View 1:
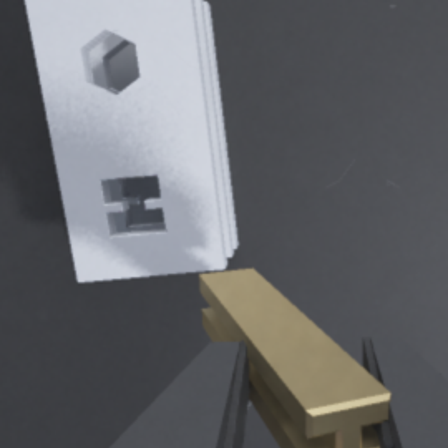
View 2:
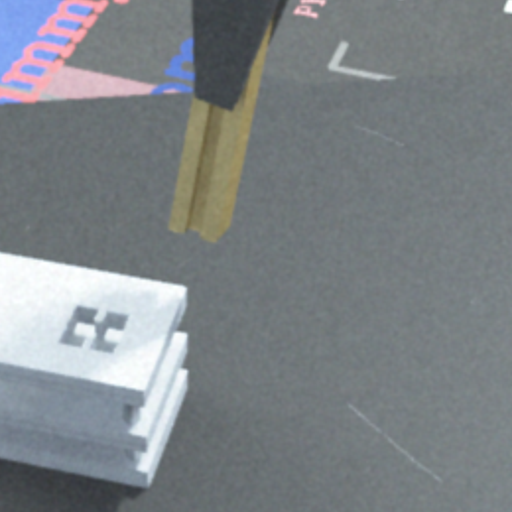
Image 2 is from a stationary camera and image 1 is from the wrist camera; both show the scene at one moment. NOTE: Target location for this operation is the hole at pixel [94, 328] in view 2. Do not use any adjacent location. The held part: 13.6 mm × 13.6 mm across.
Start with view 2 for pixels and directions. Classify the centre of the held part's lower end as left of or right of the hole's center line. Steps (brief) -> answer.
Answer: Leading end at [199, 229], hole at [94, 328]
Gap along the axis ≈ 19.7 mm
Pushed straight in, it lands at [199, 283]
Its miss has a component of 106.3 px right
Scale that way ≈ 3.61 px/mm
Offset = 106.3 / 3.61 = 29.4 mm
So: Right

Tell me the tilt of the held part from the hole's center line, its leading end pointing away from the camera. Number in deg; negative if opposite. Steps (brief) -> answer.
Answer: If it were straight, the held part would be seen about 50° from end-on
It's seen about 68° from end-on
Its tail end leans 68 - 50 = 18° away from the camera, so its leading end points toward the camera
So: -18

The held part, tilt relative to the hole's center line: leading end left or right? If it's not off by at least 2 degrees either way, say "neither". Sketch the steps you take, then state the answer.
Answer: Leading end at [199, 229]
30 mm back along its center line: [219, 123]
If it were straight, that would be at [198, 139]
The difference has a component of 23.1 px right
At about 3.85 px/mm, that's 23.1 / 3.85 = 6.0 mm
Its tail end leans asin(6.0 / 30) = 12° that way, so its leading end points left
So: Left

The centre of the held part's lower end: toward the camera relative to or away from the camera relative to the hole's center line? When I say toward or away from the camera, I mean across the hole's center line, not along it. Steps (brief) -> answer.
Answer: View 2: leading end at [199, 229], hole at [94, 328]
View 1: leading end at [227, 296], hole at [133, 206]
Let g be the gap along the axis, d the offset away from view 2's camera, and s the offset to the right in view 2
s ≈ 29.5 mm
In view 2 it looks 24.8 mm out along the axis: 0.72 g + 0.69 d - 0.03 s = 24.8
In view 1 it looks -11.1 mm out along the axis: 0.27 g - 0.96 d - 0.01 s = -11.1
Solving: g = 19.6 mm, d = 16.8 mm
So: Away

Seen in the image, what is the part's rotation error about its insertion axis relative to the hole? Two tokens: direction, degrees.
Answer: clockwise 4

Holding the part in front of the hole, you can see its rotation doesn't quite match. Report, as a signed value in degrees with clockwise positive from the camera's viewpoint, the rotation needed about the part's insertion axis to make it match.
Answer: -4 degrees
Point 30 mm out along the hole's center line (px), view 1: [99, 220]
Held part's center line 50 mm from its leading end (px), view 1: [295, 378]
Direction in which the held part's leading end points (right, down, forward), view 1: [-0.37, -0.30, 0.88]
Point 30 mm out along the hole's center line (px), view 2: [88, 244]
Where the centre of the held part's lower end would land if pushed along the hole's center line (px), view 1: [234, 279]
